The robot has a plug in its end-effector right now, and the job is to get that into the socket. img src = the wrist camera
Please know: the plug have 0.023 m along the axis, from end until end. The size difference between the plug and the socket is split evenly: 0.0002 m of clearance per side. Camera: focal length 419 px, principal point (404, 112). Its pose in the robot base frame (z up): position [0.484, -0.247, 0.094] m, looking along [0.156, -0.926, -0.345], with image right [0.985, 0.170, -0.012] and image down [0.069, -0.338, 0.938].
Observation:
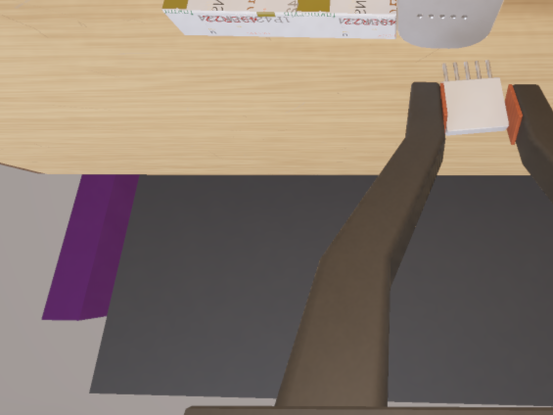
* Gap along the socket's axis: 11.8 mm
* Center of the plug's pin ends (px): (465, 62)

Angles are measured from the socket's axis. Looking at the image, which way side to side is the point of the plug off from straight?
Left

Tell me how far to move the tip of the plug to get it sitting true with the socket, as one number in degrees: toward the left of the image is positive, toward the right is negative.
-6.2°

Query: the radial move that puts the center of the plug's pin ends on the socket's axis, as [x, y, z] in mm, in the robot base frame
[-9.2, 6.5, 0.0]

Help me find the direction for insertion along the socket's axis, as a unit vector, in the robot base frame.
[0.00, 0.00, -1.00]
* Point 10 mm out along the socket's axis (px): (442, 44)

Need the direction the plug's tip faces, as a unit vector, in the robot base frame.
[-0.10, -0.03, -0.99]

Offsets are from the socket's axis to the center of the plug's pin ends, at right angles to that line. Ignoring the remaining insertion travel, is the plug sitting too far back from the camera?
Yes.

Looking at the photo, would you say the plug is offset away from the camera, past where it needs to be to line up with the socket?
Yes
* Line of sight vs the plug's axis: 63.9°

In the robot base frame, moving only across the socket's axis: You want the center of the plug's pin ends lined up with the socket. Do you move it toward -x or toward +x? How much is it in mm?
-x, 9.2 mm
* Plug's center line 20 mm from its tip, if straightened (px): (468, 121)
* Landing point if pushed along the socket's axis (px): (464, 30)
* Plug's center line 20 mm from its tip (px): (475, 121)
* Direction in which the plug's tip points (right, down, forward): [-0.10, -0.93, 0.35]
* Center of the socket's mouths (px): (442, 16)
